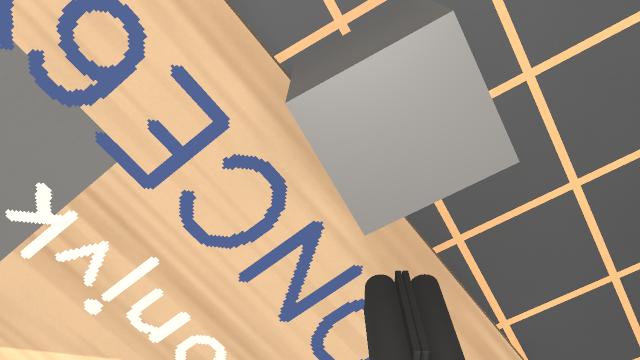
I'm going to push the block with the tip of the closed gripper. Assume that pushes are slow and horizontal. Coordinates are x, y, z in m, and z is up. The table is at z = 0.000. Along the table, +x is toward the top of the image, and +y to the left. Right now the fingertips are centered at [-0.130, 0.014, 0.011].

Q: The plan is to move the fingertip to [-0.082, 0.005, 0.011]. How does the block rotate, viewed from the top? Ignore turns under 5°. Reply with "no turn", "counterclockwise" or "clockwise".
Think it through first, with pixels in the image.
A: The push goes from [399, 295] to [463, 82].
In the image, it goes mostly up.
The center of mass is at [392, 105]. Projected to the push's height, it's at [390, 100].
The push's line passes right of the center of mass.
Pushing up, right of the center of mass, turns it counterclockwise.
Answer: counterclockwise

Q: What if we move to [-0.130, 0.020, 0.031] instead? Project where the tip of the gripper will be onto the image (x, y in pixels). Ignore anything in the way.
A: [381, 357]

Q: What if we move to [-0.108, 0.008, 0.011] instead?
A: [435, 208]
